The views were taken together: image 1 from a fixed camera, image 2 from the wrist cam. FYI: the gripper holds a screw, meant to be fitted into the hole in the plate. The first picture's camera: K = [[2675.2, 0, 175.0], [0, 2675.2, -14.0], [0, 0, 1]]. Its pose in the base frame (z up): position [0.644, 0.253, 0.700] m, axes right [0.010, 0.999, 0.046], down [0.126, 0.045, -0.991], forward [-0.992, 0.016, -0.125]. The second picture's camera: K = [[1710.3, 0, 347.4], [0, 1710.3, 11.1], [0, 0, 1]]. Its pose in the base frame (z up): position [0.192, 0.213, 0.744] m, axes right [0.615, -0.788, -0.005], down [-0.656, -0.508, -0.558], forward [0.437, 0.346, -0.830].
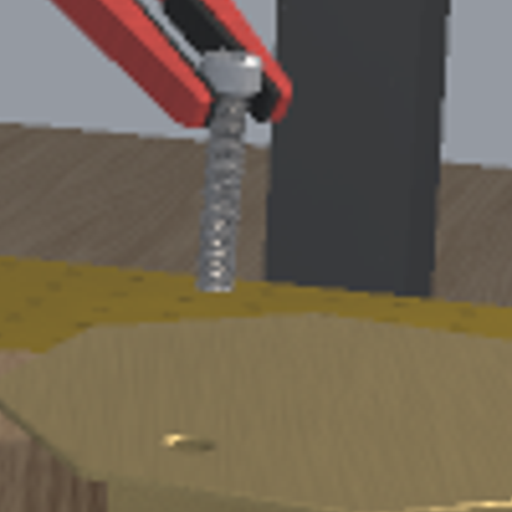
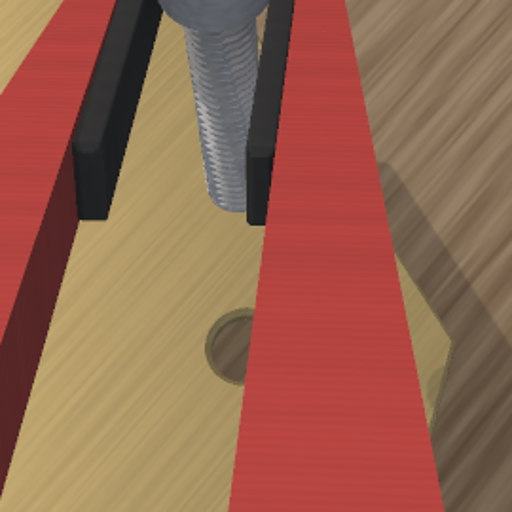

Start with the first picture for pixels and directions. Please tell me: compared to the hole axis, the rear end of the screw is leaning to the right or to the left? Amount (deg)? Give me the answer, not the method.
right, 1 deg
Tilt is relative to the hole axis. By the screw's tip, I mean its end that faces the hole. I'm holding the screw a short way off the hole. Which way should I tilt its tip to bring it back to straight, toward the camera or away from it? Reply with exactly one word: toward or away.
toward
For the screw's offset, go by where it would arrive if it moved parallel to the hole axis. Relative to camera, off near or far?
Near
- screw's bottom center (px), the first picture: (214, 287)
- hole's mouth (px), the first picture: (189, 444)
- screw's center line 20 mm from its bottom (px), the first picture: (224, 160)
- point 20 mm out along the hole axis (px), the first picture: (195, 318)
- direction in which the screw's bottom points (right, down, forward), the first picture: [-0.07, 0.99, 0.15]
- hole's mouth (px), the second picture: (246, 346)
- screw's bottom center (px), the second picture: (238, 186)
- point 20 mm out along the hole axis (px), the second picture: (235, 262)
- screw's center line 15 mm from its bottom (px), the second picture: (228, 97)
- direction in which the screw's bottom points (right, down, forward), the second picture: [0.01, 0.59, 0.81]
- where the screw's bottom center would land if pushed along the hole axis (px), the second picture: (253, 302)
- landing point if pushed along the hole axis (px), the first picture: (206, 452)
